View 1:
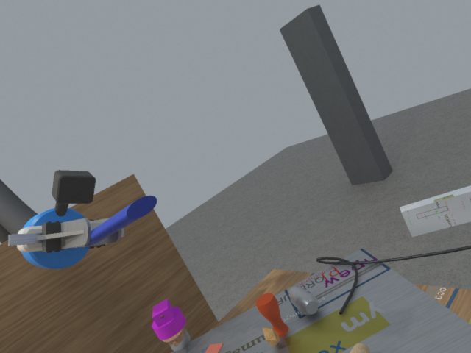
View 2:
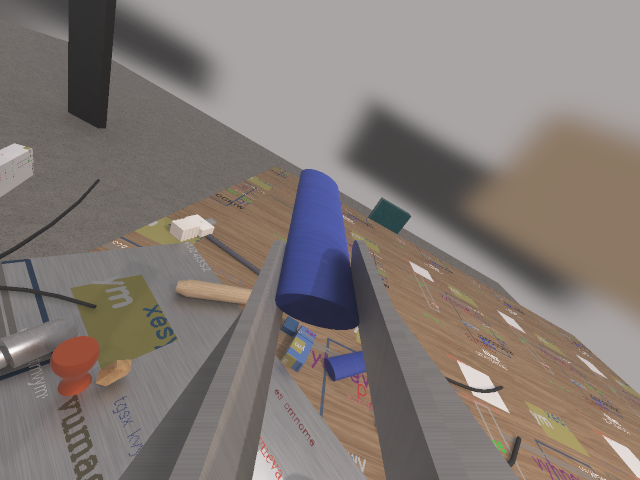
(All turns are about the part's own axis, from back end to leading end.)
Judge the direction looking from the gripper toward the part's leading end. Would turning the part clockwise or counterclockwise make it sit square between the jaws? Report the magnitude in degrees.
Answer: 28° counterclockwise
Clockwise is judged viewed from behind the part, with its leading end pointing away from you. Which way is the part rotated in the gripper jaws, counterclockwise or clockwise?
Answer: clockwise
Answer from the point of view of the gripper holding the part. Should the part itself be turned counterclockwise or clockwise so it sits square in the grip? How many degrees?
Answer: 28° counterclockwise
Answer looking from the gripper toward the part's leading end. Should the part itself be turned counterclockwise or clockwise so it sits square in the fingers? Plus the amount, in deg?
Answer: 28° counterclockwise
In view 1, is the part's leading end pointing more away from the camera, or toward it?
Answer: toward
